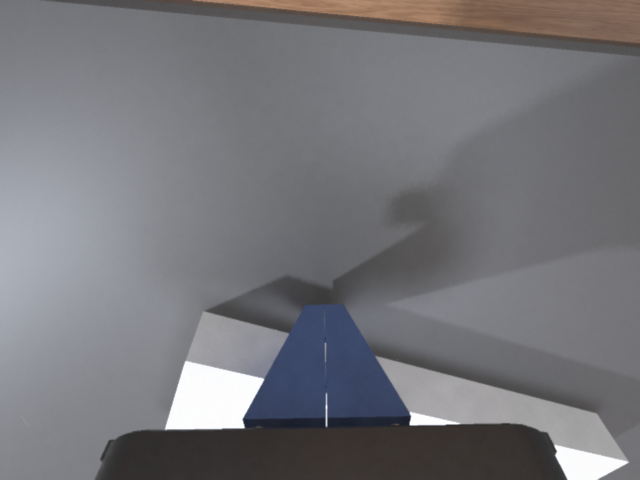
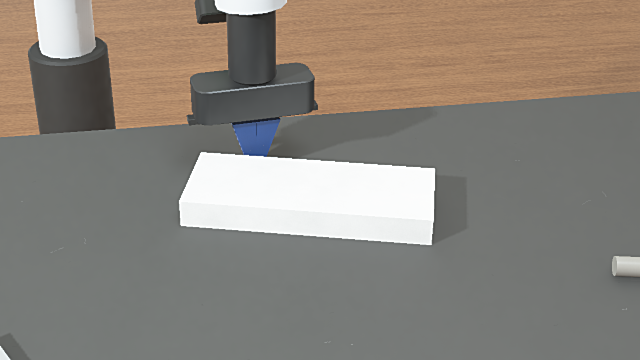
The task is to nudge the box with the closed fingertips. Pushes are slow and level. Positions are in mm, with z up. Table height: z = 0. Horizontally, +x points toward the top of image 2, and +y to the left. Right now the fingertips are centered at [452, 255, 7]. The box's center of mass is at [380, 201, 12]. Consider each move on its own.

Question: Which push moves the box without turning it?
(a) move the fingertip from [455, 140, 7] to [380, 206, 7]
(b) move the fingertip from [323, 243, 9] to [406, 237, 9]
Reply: (a)

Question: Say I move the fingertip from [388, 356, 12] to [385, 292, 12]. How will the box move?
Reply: It slides along with almost no turn.

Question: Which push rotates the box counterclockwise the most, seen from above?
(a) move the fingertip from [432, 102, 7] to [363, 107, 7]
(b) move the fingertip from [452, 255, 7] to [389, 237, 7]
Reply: (b)

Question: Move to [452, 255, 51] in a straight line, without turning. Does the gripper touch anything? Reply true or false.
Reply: false

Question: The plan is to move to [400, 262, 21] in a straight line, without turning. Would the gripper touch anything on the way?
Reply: Yes.
